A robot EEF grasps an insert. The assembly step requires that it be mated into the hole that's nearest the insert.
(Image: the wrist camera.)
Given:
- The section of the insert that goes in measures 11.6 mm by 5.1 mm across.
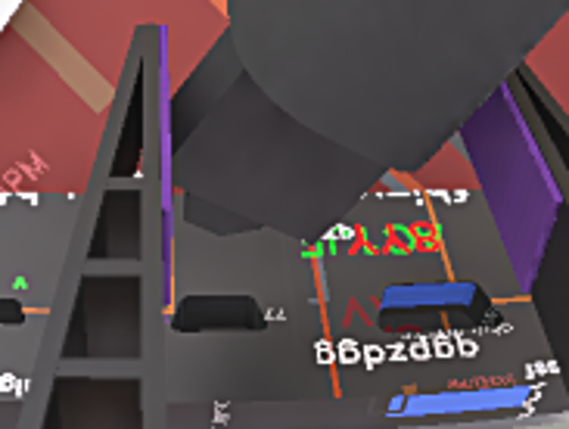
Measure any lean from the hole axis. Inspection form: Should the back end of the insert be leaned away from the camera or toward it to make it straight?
The back end should be leaned 6.7° toward the camera.
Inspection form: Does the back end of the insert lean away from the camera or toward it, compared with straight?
The back end leans 6.7° away from the camera.
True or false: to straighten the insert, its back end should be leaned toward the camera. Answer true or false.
true
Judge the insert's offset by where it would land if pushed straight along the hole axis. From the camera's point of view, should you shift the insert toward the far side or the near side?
The near side
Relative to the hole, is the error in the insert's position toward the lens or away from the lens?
Away from the lens
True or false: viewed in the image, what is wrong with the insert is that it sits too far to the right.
False
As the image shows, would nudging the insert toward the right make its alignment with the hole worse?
No
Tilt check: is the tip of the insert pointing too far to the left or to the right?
left
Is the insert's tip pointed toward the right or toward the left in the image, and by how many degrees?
Toward the left, 31.5°
